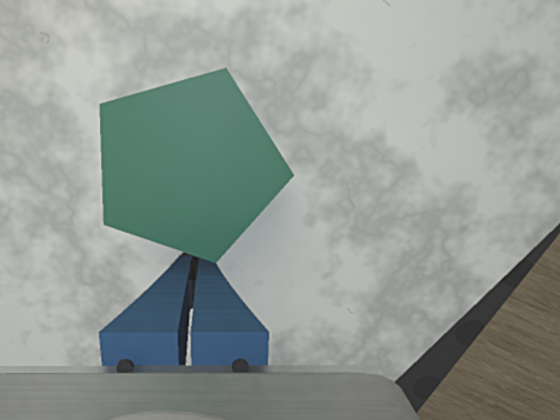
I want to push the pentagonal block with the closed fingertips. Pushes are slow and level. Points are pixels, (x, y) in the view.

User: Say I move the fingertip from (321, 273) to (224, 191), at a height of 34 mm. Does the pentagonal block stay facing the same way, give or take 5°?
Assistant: Yes
